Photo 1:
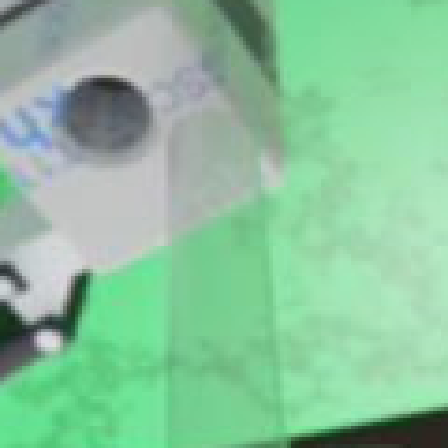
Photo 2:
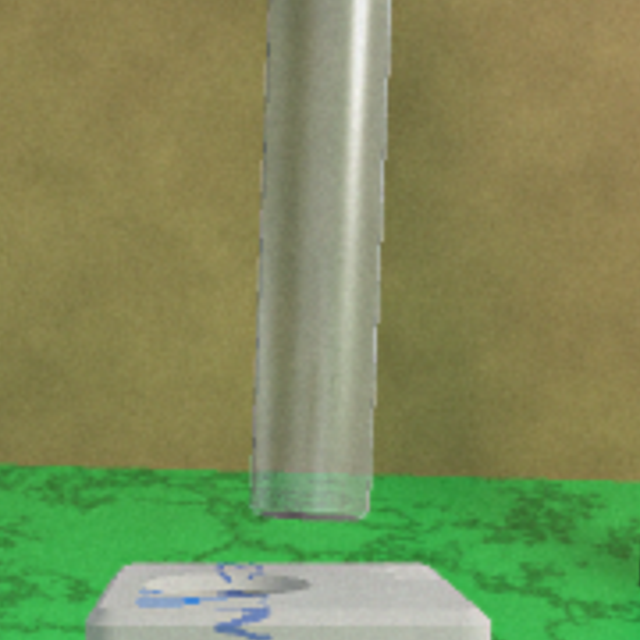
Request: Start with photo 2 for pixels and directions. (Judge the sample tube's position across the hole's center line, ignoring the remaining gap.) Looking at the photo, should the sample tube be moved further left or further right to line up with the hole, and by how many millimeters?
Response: Further left, 9.0 mm

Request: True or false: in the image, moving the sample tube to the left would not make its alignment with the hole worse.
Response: True

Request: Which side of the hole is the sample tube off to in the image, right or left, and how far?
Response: Right, 9.0 mm

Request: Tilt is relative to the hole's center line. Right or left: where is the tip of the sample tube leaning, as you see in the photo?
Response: left

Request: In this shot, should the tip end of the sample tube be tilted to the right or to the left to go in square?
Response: It should be tilted to the right.

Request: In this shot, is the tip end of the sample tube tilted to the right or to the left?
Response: It's tilted to the left.

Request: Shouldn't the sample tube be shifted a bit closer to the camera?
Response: Yes

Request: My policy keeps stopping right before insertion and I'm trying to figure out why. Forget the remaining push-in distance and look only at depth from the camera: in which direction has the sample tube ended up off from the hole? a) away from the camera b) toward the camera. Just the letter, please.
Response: a
